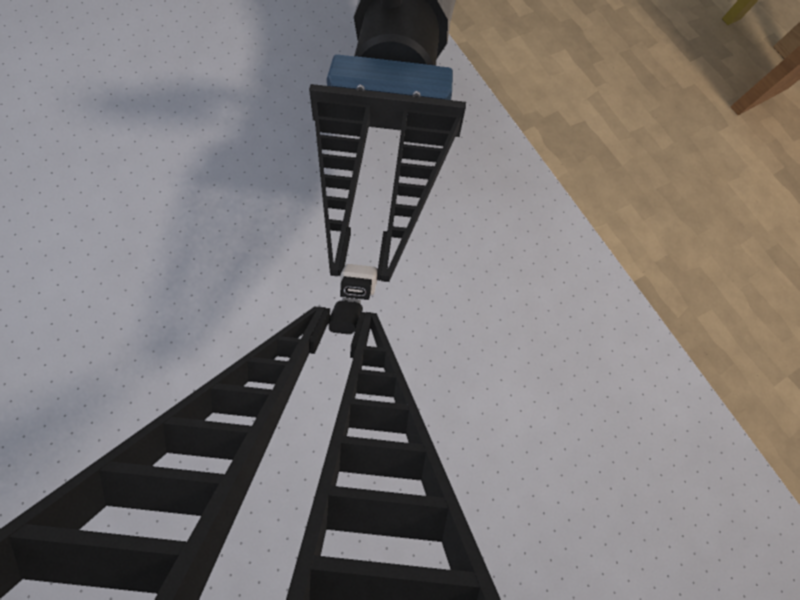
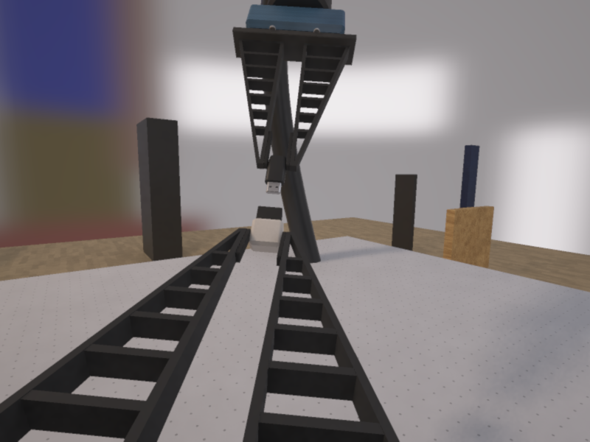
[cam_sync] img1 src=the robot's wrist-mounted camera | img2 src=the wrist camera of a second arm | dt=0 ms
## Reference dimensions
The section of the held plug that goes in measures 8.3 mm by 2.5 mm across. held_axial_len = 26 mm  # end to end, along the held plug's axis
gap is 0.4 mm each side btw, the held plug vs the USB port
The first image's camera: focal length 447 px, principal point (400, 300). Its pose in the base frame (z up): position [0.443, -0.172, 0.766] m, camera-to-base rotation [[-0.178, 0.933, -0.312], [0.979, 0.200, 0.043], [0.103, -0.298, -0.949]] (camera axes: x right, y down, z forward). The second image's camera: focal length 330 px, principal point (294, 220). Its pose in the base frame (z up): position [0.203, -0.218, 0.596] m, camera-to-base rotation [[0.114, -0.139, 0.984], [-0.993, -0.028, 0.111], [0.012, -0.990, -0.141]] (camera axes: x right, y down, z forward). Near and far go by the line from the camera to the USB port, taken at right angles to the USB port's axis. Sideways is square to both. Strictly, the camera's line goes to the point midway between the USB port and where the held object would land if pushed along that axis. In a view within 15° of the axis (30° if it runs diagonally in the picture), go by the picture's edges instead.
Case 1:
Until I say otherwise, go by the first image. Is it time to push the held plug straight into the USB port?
Yes. It's lined up and straight, so guide it straight in.
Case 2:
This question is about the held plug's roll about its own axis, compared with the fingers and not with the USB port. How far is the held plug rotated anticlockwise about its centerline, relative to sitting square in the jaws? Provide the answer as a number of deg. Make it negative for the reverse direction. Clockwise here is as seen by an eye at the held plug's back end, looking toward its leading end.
0
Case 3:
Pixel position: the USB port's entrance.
(355, 291)
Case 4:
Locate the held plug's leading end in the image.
(351, 301)
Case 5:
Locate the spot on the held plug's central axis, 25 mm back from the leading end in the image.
(342, 326)
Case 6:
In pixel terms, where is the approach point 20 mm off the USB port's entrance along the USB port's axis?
(348, 308)
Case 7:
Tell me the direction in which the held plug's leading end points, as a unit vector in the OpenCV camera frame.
[0.03, -0.37, 0.93]
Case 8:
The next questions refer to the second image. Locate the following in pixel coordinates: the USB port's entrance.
(270, 210)
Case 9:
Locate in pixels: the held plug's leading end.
(273, 192)
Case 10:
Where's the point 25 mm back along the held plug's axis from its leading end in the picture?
(277, 159)
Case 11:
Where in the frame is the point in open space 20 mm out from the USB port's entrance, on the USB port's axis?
(274, 181)
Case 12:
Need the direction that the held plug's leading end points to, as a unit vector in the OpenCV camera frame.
[-0.08, 0.85, -0.52]
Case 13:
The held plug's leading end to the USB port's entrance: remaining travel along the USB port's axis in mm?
12 mm
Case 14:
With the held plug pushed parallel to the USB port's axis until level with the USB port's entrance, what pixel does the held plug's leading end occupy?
(270, 210)
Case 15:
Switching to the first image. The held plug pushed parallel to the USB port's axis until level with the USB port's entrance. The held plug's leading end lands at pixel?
(355, 291)
